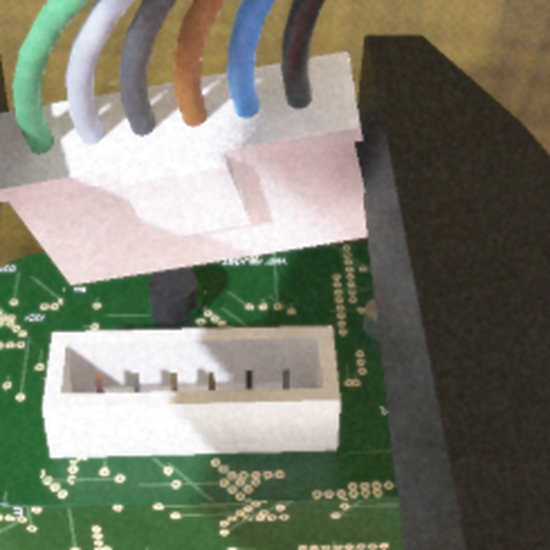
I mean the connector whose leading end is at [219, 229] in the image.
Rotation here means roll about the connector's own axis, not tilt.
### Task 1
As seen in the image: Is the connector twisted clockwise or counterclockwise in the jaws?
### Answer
counterclockwise
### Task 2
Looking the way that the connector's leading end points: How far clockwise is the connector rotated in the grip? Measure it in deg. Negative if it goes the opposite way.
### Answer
-4
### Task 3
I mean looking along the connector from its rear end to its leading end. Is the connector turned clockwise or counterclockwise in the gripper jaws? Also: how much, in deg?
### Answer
counterclockwise, 4°
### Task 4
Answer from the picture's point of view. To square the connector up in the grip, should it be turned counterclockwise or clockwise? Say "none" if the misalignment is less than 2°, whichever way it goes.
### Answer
clockwise
